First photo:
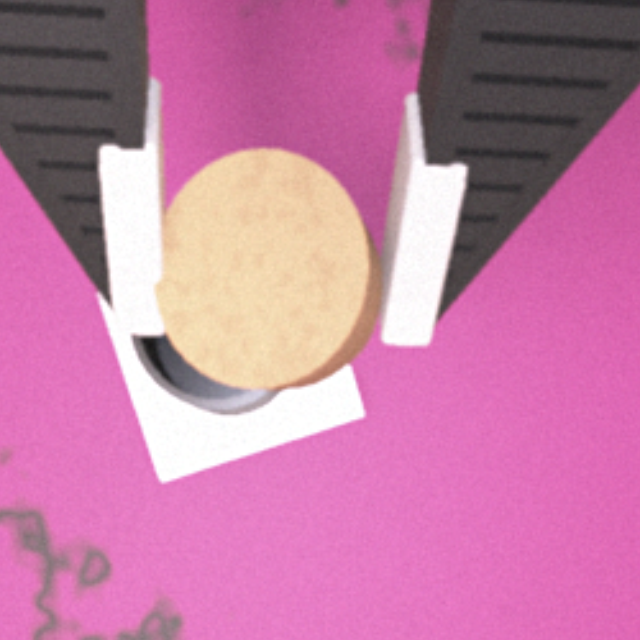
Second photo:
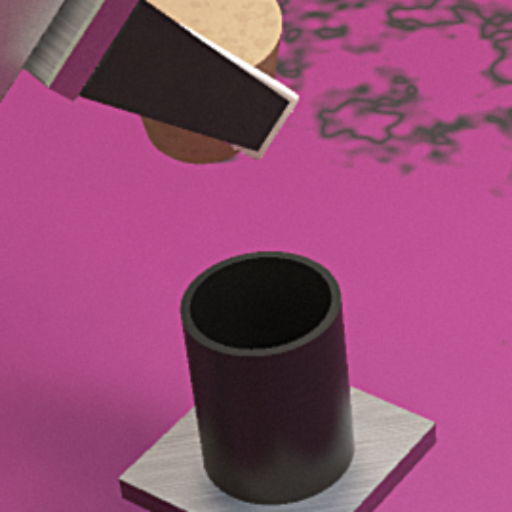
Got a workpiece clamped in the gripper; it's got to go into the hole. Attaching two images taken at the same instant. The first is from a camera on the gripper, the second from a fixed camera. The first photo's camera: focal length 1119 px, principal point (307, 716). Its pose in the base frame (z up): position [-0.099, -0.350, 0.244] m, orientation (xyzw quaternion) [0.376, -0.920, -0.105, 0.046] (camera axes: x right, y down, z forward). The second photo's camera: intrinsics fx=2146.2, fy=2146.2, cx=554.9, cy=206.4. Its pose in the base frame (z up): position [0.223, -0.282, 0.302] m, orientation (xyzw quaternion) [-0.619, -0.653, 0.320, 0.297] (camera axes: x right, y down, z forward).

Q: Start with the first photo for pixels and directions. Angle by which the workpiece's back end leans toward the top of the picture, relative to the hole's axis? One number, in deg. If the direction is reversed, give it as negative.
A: 2
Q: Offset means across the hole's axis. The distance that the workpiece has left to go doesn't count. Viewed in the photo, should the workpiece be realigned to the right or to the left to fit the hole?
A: Left
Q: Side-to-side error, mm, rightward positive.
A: 16.2 mm
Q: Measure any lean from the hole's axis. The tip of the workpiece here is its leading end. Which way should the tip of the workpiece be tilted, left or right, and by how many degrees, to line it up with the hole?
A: Left, 15 degrees
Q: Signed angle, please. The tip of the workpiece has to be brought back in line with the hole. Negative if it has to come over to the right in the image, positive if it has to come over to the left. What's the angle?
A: 15°
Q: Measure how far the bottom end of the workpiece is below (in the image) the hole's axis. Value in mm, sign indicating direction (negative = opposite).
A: 1.6
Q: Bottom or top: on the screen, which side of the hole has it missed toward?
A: bottom
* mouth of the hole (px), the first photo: (214, 319)
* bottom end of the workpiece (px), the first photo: (311, 305)
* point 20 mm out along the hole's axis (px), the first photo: (204, 304)
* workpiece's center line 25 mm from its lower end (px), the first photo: (261, 273)
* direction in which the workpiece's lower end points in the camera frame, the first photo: [0.25, -0.19, 0.95]
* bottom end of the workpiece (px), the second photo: (199, 122)
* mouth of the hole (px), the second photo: (260, 302)
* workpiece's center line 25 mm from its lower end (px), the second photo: (201, 26)
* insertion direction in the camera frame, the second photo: [0.01, 0.78, 0.62]
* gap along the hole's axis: 31.2 mm
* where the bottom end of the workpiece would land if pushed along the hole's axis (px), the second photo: (218, 256)
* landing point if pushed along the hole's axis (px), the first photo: (309, 329)
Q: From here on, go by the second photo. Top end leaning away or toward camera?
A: toward
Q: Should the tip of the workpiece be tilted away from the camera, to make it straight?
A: No
